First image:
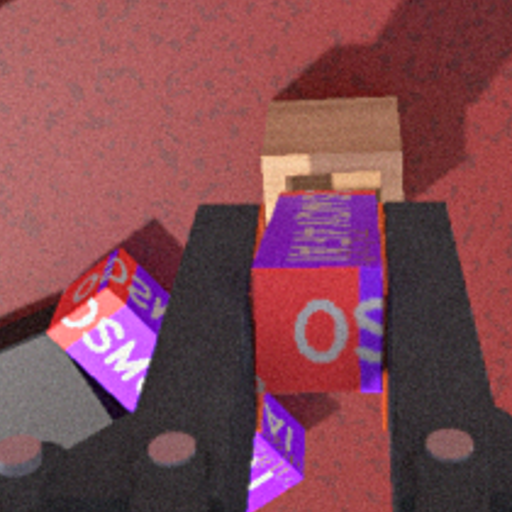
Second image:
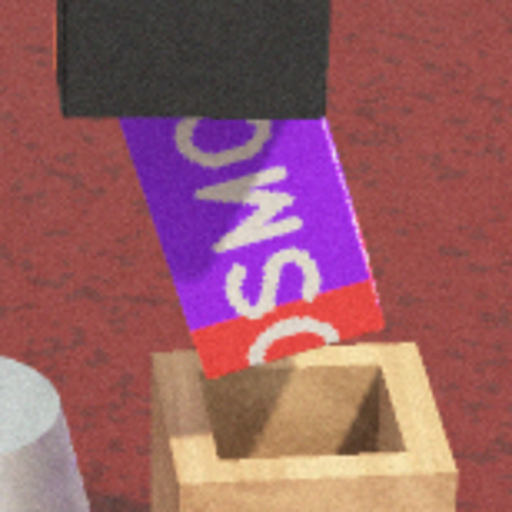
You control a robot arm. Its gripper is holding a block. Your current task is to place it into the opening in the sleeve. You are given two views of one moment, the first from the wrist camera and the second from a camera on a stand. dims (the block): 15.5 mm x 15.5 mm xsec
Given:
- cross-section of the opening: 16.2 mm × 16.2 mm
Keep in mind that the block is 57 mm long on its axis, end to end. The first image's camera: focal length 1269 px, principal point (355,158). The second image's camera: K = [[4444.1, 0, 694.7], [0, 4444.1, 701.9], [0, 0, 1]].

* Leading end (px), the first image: (328,236)
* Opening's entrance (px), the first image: (334,215)
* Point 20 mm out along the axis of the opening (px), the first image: (333,274)
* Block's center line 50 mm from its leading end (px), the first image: (319,316)
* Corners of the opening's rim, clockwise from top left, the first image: (284,175), (380,171), (383,255), (290,258)
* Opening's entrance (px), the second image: (301,411)
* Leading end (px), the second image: (287,313)
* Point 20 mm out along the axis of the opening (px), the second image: (305,201)
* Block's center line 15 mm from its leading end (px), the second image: (238,160)
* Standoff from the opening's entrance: 10.0 mm
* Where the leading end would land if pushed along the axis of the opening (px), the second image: (285,416)
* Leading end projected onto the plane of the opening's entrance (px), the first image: (329,208)
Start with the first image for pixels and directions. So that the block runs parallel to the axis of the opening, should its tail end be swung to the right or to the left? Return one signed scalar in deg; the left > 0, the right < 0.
-1
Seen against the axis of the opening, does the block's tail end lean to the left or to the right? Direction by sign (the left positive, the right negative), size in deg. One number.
1
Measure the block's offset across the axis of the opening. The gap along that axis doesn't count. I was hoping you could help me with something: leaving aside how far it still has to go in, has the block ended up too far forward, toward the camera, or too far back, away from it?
forward
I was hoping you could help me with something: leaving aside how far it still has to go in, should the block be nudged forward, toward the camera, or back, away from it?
back
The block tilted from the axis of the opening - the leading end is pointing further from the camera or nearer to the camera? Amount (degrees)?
Further, 17 degrees
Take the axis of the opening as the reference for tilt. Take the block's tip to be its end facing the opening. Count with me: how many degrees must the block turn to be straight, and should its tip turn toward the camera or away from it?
17 degrees, toward the camera.
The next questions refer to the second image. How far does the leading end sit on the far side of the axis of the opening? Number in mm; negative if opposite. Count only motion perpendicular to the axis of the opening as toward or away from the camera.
-1.1
